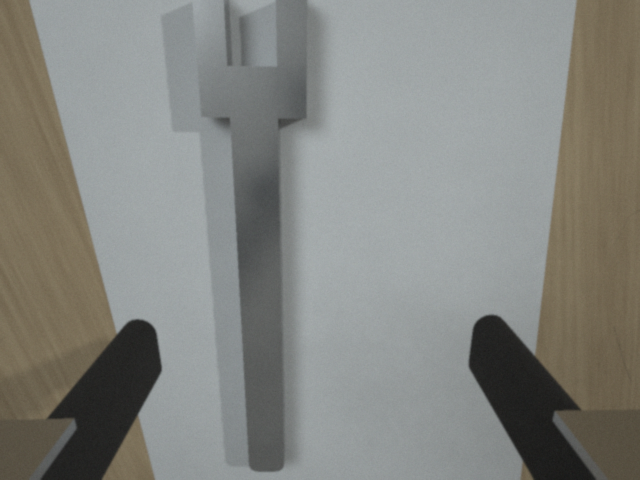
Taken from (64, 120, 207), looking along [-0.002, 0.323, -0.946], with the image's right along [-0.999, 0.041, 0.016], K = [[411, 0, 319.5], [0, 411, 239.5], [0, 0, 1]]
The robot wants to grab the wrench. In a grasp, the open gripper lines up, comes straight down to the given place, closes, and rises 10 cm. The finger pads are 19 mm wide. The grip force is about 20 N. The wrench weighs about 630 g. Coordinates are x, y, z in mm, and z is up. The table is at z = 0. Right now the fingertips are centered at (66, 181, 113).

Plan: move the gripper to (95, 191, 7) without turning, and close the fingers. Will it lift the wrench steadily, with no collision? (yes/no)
yes

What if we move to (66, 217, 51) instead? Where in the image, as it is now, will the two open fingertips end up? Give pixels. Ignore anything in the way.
(224, 336) and (411, 334)

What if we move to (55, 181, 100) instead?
(214, 321) and (491, 317)

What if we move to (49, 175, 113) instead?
(223, 324) and (535, 320)

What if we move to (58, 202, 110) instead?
(205, 404) and (487, 400)

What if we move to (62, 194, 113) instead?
(185, 385) and (481, 381)

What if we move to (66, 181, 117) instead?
(155, 357) and (474, 352)

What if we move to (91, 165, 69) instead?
(127, 239) and (359, 237)
